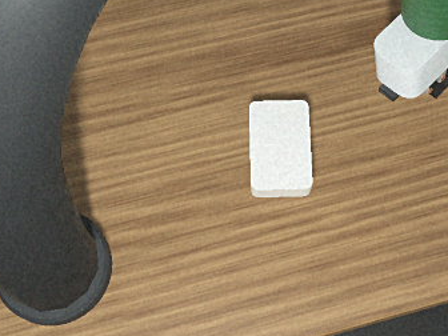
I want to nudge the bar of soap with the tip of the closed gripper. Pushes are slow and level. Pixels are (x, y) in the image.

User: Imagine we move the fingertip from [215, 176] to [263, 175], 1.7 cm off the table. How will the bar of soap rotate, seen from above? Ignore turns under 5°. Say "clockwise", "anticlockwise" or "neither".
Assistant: anticlockwise

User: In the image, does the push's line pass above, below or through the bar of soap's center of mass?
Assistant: Below it

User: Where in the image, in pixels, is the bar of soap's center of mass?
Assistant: [279, 148]
